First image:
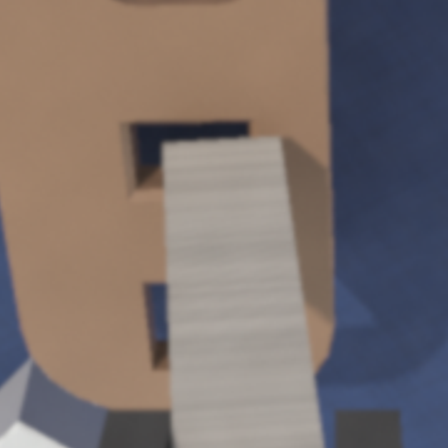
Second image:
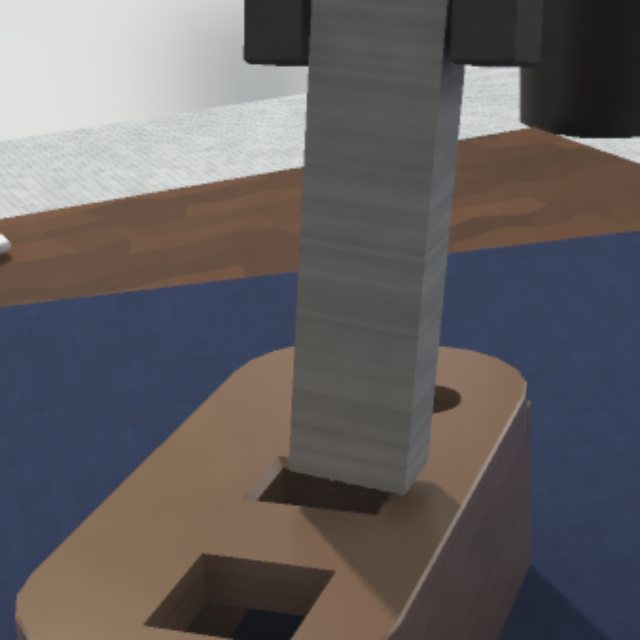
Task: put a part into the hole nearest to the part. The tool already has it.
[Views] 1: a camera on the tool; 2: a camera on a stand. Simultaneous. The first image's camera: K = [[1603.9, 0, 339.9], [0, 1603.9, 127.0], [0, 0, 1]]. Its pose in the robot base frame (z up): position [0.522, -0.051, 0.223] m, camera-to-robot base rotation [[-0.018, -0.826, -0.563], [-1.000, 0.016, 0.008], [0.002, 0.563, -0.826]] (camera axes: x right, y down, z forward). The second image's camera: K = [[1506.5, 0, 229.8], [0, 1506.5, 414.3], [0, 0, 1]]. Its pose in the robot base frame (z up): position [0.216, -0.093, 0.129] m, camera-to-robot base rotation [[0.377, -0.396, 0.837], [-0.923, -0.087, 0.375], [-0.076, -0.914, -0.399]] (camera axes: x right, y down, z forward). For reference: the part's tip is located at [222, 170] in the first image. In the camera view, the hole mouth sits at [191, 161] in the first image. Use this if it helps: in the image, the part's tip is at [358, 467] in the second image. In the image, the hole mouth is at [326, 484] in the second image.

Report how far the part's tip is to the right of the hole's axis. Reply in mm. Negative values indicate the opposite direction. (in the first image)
5
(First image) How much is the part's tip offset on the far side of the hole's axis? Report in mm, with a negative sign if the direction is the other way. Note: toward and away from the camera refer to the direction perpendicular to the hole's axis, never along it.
-1
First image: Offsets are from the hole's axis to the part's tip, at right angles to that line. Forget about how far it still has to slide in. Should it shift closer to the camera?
No
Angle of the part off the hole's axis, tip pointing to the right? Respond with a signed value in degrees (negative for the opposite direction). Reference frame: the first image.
-6
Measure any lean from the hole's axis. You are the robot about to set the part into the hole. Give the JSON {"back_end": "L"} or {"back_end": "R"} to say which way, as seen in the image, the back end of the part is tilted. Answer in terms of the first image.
{"back_end": "R"}
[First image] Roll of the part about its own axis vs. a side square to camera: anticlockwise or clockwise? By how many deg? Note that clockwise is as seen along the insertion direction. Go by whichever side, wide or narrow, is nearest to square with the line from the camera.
clockwise, 2°
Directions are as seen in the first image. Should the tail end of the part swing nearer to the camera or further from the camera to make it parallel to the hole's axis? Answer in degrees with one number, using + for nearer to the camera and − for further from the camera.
-1
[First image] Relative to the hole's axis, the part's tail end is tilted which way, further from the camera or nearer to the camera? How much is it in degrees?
nearer, 1°
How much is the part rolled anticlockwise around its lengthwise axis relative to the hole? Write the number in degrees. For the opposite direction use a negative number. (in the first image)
-1
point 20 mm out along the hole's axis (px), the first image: [180, 249]
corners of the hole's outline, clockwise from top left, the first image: [128, 128], [249, 126], [253, 193], [135, 194]
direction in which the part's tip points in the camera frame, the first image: [-0.11, -0.55, 0.83]
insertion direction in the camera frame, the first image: [0.00, -0.56, 0.83]
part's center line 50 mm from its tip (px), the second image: [385, 100]
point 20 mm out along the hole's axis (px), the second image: [318, 348]
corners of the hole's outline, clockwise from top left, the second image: [282, 460], [397, 472], [372, 510], [253, 496]
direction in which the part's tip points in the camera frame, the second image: [-0.03, 0.90, 0.43]
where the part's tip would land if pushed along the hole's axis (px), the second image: [359, 486]
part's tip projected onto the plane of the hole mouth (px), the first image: [224, 158]
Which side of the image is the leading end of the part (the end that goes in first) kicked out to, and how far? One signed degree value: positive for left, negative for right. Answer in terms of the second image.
6°
